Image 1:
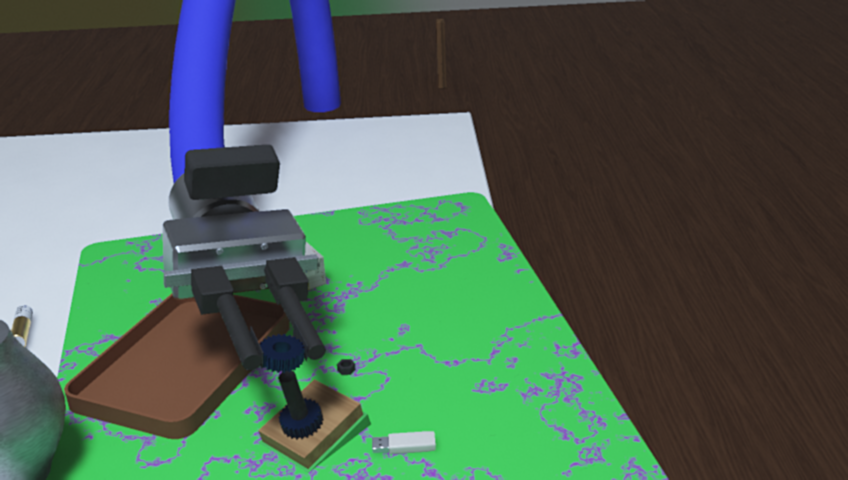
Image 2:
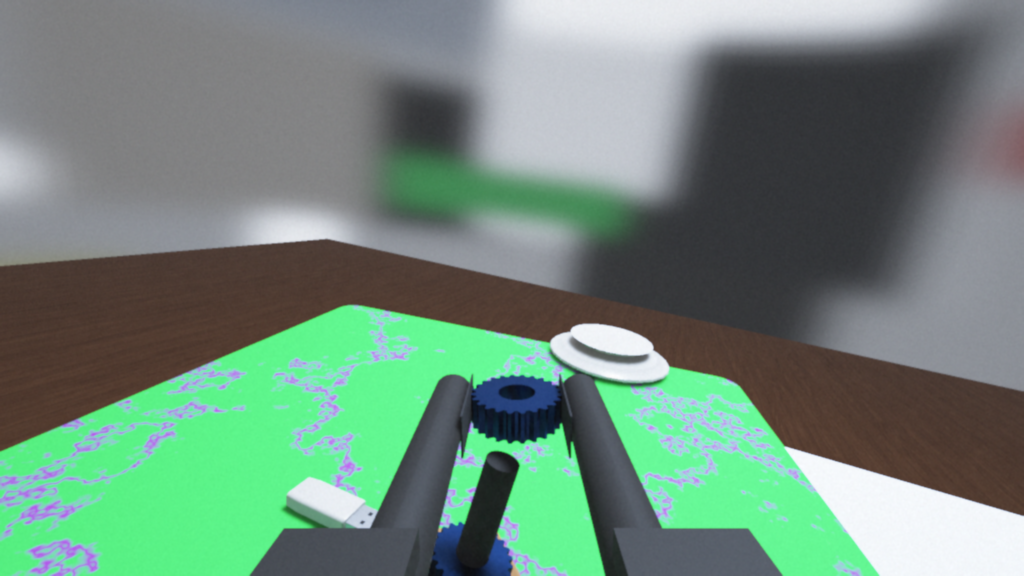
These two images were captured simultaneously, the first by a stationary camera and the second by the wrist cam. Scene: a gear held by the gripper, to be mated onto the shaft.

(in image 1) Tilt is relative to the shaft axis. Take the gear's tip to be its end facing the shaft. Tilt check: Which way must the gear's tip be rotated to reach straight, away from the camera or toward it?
The tip must be rotated 3° away from the camera.

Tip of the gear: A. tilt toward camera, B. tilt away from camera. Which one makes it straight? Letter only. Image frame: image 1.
B

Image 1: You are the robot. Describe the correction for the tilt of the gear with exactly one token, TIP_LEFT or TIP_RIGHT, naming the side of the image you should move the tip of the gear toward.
TIP_RIGHT
